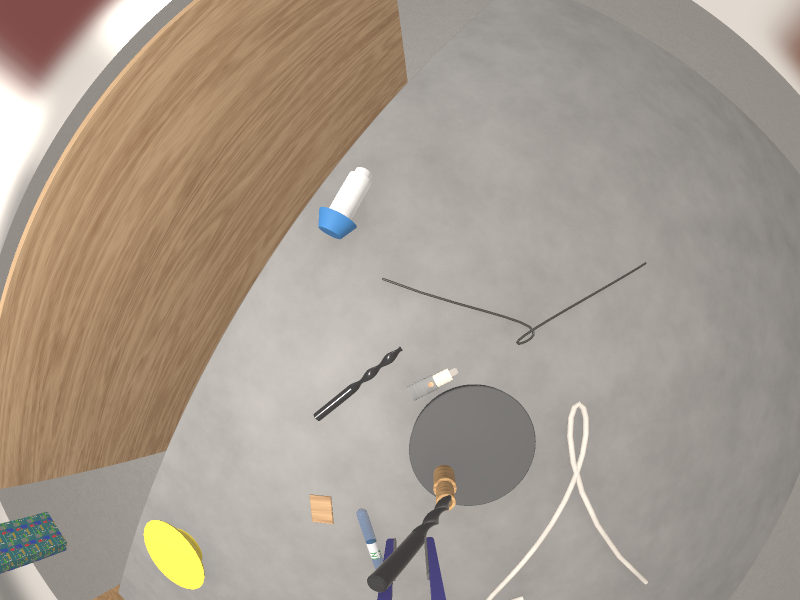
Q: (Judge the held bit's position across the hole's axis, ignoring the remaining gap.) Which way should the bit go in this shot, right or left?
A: It should go left.

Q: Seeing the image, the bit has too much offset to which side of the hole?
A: The right

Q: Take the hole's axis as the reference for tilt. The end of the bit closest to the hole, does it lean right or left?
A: It leans right.

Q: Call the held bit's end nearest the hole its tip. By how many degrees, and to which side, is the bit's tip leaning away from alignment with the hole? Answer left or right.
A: 17 degrees, right

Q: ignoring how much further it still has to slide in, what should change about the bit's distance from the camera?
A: make it farther

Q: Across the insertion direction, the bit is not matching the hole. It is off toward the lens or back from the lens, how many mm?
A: Toward the lens, 6.7 mm.

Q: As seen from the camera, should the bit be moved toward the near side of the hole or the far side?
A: far

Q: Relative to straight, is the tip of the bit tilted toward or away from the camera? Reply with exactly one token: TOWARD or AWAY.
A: AWAY
